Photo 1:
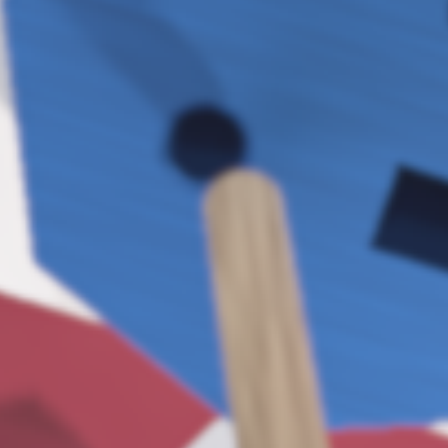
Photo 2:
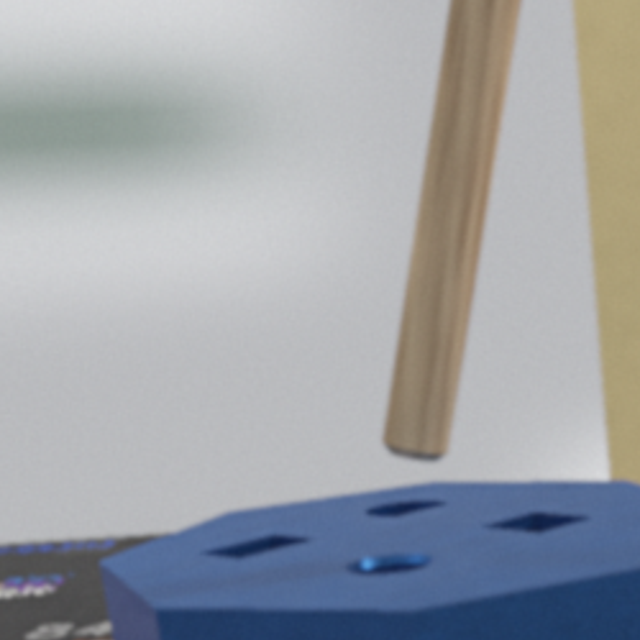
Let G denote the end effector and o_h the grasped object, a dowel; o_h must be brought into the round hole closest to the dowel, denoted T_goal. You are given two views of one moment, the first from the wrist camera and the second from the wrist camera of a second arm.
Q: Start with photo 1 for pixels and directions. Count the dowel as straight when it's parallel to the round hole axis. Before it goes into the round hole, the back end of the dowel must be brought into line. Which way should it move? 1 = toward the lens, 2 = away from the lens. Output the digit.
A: 1
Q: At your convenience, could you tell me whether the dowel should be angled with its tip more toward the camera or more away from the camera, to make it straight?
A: Away
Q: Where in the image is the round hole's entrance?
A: (205, 147)
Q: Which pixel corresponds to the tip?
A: (241, 198)
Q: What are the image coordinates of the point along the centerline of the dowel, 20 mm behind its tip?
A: (263, 336)
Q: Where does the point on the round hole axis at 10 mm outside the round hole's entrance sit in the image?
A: (191, 184)
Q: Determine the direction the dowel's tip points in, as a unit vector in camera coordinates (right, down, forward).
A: [-0.10, -0.44, 0.89]
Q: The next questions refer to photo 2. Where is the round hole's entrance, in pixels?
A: (390, 564)
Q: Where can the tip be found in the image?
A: (413, 457)
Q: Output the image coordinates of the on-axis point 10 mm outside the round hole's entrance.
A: (377, 457)
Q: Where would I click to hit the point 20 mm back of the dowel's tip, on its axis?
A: (447, 240)
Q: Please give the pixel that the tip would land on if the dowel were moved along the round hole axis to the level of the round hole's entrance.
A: (424, 554)
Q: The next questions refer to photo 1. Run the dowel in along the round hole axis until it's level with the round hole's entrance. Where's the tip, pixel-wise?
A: (251, 164)
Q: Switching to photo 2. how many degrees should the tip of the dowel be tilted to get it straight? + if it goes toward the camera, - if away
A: -2°
